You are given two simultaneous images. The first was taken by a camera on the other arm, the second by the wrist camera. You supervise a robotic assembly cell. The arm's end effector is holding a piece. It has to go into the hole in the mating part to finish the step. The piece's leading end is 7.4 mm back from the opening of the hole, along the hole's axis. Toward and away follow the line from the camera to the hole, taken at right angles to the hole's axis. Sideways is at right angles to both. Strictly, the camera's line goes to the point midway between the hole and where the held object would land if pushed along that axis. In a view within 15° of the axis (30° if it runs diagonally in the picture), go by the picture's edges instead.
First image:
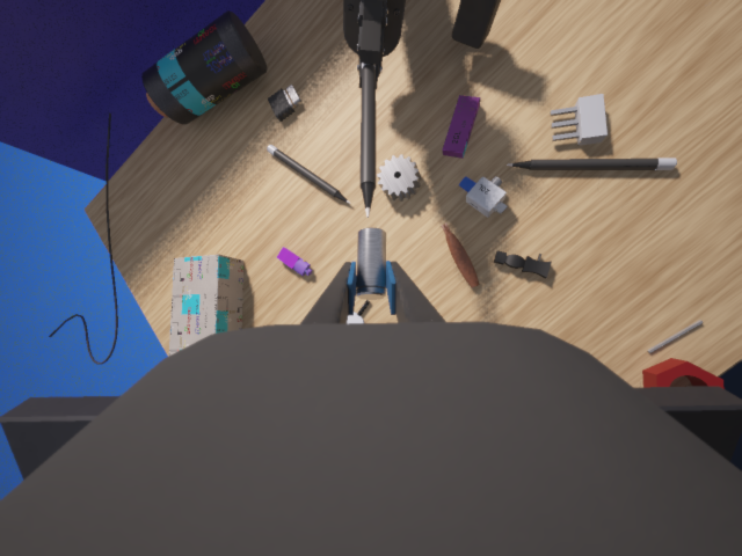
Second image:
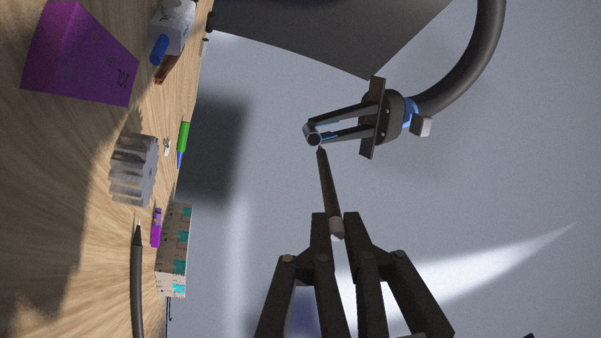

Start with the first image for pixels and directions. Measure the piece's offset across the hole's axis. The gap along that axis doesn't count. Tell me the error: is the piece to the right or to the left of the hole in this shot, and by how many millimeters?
To the left, 2.3 millimeters
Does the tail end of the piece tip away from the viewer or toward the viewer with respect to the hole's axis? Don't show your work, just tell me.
away
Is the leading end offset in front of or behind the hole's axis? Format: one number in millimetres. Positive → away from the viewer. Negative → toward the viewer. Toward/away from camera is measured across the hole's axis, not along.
-3.9
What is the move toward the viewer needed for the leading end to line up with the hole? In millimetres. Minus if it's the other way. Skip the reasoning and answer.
-3.9
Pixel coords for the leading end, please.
[367, 217]
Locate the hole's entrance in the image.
[371, 233]
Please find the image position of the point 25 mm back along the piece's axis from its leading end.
[368, 179]
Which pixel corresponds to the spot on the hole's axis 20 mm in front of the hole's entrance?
[372, 199]
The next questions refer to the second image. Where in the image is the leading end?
[319, 144]
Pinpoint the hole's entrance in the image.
[314, 139]
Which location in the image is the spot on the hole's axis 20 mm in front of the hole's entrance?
[318, 147]
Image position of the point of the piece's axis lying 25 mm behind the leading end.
[321, 155]
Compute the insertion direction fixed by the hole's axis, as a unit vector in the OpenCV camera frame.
[-0.12, -0.46, 0.88]
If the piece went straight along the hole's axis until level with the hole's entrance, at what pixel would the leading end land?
[317, 141]
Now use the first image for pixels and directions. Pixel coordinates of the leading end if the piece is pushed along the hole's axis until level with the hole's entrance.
[367, 230]
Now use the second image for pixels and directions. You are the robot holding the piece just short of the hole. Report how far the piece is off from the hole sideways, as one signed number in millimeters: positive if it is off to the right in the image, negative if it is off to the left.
+2.3 mm
